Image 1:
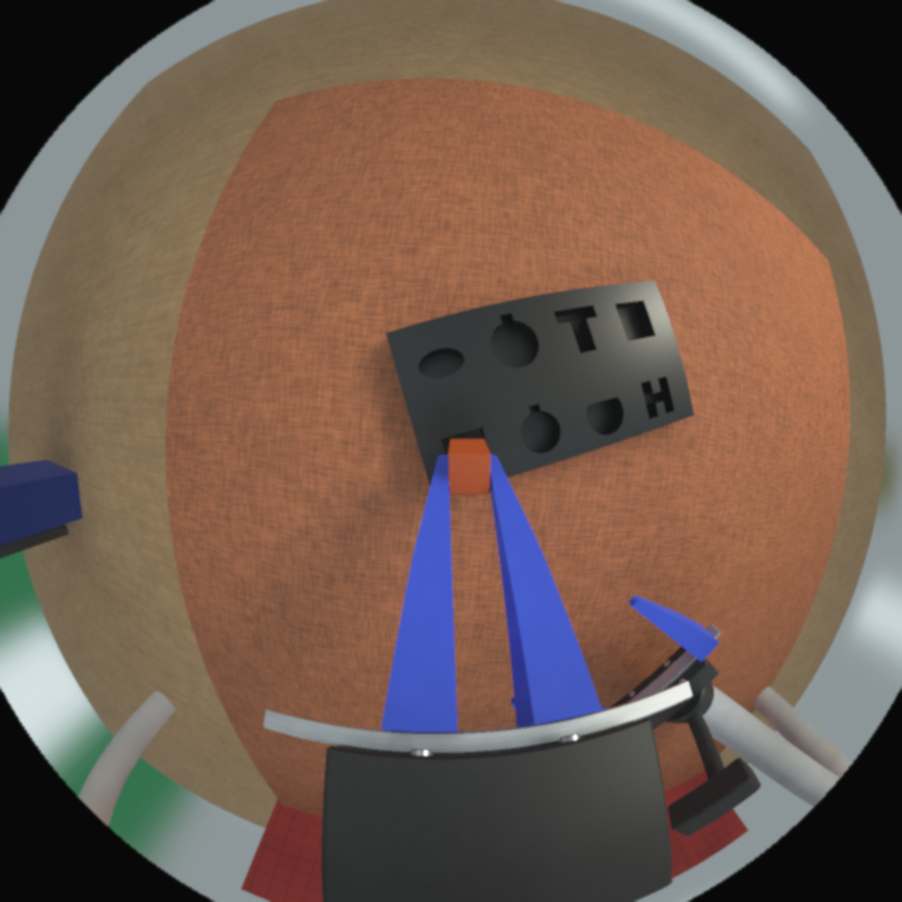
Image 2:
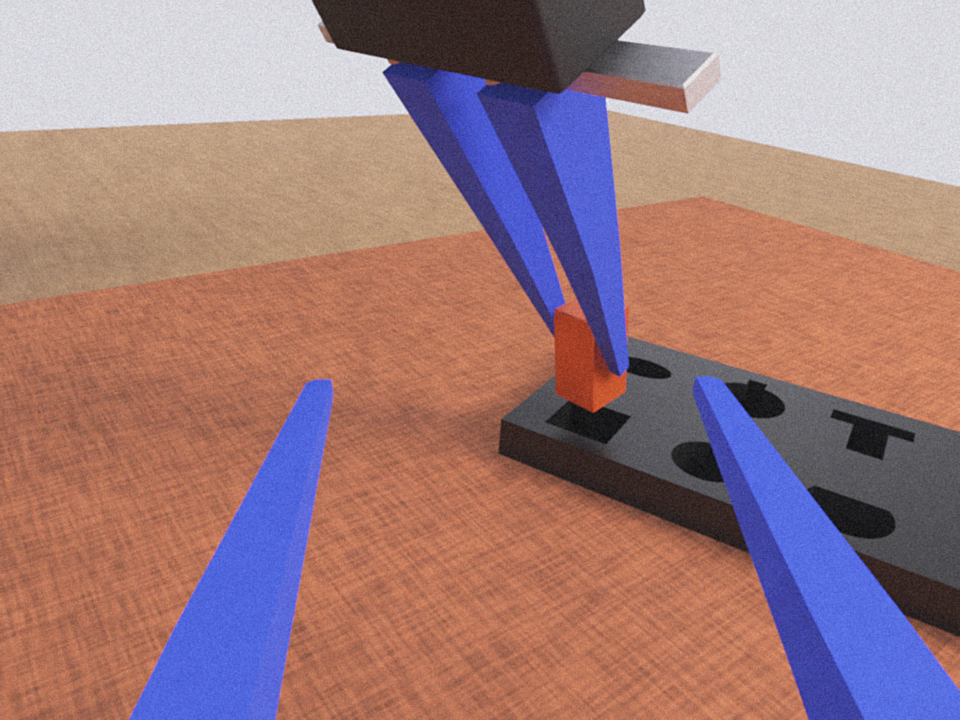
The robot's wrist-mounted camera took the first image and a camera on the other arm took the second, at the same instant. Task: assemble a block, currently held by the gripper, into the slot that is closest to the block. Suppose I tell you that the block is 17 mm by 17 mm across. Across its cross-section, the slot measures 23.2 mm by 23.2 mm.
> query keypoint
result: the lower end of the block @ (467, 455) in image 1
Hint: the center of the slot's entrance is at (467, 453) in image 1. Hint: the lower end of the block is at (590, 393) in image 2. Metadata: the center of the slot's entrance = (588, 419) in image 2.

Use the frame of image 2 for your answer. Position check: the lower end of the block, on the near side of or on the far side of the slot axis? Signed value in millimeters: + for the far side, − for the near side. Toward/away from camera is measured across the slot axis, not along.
0.5
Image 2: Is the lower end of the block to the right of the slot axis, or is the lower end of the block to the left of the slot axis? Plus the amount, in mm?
0.7 mm left
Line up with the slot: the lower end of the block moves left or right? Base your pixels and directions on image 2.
right
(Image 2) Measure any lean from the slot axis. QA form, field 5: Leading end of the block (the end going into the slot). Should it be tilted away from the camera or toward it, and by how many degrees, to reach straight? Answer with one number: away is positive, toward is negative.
-6°
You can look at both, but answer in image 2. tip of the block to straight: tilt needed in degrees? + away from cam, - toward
-6°
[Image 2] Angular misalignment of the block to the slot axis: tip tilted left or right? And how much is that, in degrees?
7 degrees right
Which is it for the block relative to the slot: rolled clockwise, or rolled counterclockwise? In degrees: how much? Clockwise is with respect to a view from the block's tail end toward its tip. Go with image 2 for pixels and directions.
16 degrees clockwise
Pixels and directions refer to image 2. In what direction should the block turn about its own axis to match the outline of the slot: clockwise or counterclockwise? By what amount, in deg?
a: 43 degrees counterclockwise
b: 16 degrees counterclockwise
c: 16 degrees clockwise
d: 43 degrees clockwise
b
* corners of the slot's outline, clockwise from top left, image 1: (441, 439), (482, 427), (493, 468), (453, 479)
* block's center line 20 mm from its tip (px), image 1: (468, 466)
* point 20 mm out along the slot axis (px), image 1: (470, 457)
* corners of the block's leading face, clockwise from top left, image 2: (555, 394), (587, 375), (625, 392), (593, 413)
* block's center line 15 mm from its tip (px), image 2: (590, 356)
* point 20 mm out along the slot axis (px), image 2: (596, 368)
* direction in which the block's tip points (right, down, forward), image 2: [0.07, 0.85, 0.52]
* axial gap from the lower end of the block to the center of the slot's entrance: 10.0 mm
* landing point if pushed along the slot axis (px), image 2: (586, 418)
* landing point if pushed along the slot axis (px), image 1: (466, 453)
